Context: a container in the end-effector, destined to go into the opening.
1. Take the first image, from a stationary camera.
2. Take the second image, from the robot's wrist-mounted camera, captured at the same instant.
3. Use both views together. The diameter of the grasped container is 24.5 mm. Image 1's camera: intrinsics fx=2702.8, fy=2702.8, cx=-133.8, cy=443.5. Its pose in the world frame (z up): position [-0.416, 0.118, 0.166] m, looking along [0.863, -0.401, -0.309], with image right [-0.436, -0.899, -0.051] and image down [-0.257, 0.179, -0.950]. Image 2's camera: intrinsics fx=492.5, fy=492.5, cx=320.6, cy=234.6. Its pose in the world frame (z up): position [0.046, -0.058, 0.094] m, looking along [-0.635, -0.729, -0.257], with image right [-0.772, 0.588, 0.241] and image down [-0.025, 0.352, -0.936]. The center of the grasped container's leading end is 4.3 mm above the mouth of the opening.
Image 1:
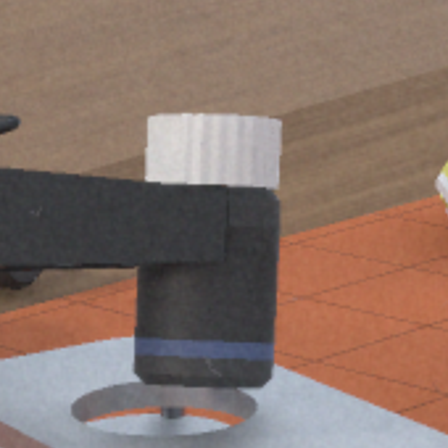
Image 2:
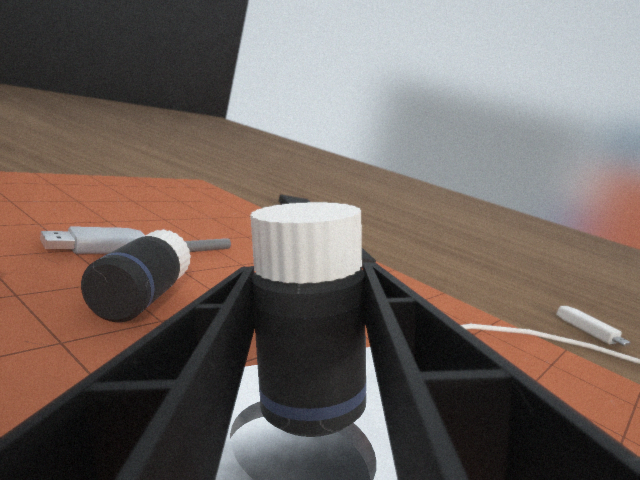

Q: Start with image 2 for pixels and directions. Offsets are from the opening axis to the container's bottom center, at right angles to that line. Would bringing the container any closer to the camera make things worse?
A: No
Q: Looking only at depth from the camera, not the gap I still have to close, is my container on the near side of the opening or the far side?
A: It's on the far side.
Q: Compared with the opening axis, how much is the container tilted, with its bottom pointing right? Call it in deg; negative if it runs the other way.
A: 16.0
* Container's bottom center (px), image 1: [202, 386]
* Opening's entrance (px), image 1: [163, 407]
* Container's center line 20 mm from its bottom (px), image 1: [207, 272]
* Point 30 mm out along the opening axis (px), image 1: [160, 243]
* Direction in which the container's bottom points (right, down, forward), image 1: [-0.04, 1.00, 0.05]
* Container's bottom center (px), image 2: [313, 409]
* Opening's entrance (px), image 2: [304, 443]
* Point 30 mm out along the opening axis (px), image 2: [338, 323]
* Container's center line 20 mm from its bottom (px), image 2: [310, 329]
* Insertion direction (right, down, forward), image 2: [-0.24, 0.94, 0.26]
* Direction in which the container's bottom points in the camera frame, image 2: [0.03, 0.97, 0.23]
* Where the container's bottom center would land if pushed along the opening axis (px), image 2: [309, 424]
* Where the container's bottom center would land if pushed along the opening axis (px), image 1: [202, 409]
